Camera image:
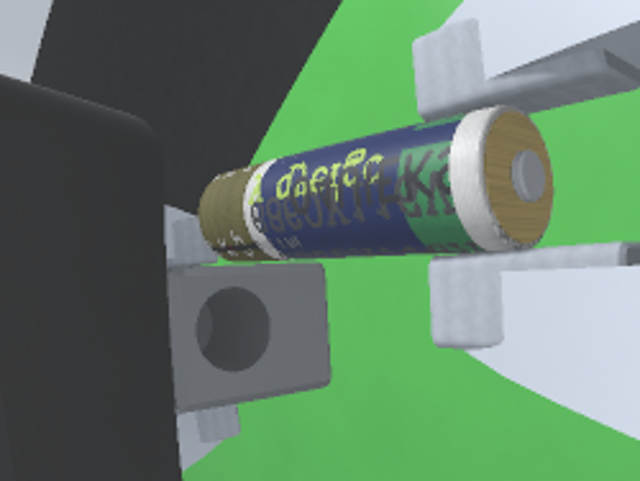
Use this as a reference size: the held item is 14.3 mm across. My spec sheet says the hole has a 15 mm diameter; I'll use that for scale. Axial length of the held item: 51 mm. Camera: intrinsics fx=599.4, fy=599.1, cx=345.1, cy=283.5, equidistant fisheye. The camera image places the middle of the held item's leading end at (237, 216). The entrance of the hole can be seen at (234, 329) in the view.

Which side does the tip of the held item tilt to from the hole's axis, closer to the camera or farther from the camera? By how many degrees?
4° closer

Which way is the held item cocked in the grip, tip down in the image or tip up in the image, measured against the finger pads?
up

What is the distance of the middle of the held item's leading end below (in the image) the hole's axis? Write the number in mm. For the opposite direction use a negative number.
-18.5

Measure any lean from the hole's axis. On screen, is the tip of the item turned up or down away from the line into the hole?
up

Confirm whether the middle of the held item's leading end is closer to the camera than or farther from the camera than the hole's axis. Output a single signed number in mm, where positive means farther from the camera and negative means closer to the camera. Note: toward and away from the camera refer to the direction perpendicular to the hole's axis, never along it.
-3.9
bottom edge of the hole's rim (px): (238, 371)
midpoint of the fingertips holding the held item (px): (449, 190)
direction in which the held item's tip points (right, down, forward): [-0.68, 0.00, 0.73]
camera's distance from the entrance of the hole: 10.6 cm
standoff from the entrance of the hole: 10.9 mm
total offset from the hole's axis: 18.9 mm
